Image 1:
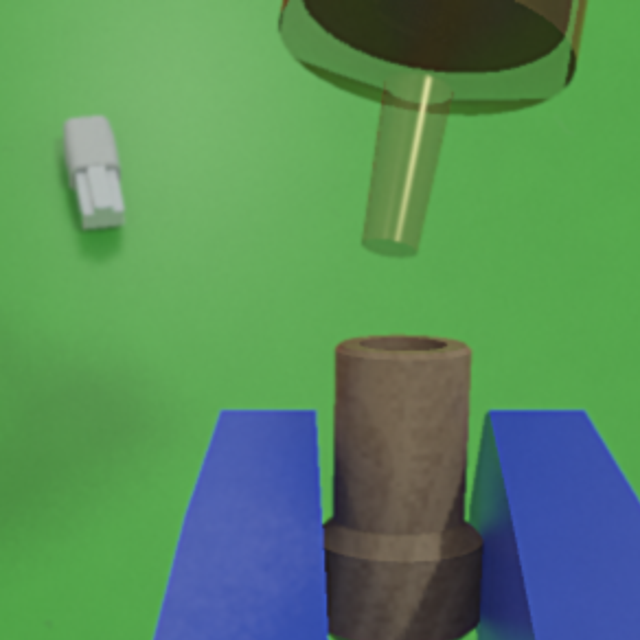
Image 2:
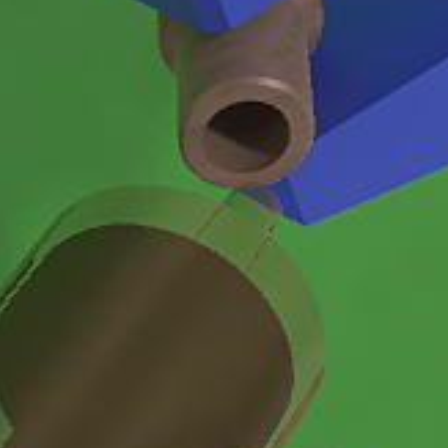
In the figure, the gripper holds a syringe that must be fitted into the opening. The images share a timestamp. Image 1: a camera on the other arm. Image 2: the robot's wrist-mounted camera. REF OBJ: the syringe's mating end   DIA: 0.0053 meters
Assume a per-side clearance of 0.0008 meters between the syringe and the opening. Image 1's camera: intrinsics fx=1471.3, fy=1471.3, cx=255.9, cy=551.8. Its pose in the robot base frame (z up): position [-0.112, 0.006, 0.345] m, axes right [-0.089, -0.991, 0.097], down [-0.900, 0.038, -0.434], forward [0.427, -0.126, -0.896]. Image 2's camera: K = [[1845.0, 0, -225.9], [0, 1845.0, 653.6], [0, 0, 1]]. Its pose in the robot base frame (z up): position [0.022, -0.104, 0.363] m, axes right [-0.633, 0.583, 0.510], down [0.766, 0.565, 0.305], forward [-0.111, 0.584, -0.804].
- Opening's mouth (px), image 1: [403, 344]
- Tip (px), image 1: [389, 248]
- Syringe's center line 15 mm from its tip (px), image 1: [423, 60]
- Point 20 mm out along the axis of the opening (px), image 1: [411, 71]
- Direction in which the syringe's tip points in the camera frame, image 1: [-0.18, 0.98, -0.09]
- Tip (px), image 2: [256, 206]
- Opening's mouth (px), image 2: [246, 137]
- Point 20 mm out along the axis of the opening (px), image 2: [256, 301]
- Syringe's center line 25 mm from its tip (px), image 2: [119, 399]
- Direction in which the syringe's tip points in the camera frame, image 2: [0.52, -0.67, 0.52]
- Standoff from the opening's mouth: 7.3 mm
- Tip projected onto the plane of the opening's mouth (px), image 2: [252, 149]
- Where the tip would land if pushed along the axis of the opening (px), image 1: [386, 344]
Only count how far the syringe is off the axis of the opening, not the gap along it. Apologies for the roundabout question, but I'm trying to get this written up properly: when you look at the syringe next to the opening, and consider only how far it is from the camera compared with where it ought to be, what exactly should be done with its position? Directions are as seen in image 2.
Move it closer to the camera
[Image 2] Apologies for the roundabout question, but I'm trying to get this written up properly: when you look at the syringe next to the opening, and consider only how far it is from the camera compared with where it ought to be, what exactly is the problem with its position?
It's too far from the camera
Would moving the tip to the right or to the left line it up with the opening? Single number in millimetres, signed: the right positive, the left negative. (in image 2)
-0.4
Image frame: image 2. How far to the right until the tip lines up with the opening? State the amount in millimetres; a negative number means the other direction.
-0.4
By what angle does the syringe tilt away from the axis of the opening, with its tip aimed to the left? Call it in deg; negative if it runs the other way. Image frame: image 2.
-24
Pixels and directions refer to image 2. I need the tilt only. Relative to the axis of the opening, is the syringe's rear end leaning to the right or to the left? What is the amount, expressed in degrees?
Left, 24°
